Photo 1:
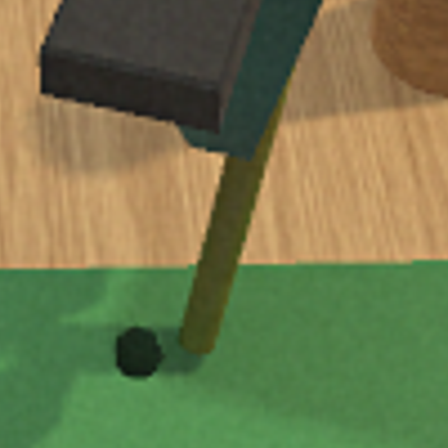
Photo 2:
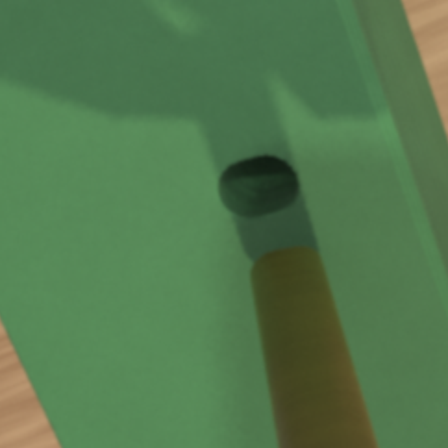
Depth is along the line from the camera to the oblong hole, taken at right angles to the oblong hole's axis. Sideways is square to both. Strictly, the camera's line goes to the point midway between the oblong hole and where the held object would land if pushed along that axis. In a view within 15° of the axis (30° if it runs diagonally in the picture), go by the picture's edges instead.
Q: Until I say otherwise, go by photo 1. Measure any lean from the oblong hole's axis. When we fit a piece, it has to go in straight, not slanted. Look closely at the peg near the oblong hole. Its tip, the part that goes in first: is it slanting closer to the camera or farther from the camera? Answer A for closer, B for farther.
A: A

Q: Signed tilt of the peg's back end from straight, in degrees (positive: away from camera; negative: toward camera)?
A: +17°

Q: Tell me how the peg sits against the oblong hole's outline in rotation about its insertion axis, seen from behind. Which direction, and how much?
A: Clockwise, 17 degrees

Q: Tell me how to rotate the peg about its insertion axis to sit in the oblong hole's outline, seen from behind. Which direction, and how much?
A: Counterclockwise, 17 degrees

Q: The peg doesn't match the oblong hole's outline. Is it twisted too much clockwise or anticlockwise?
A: clockwise

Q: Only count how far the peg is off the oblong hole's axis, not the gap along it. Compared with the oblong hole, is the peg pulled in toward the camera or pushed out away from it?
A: Pushed out

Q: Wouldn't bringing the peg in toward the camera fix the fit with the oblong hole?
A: Yes

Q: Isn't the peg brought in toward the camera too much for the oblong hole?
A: No

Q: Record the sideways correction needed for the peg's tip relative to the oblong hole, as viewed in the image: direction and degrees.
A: Right, 9°

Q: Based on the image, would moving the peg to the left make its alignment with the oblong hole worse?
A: No

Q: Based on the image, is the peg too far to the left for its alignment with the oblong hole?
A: No

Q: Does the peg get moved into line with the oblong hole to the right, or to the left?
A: left
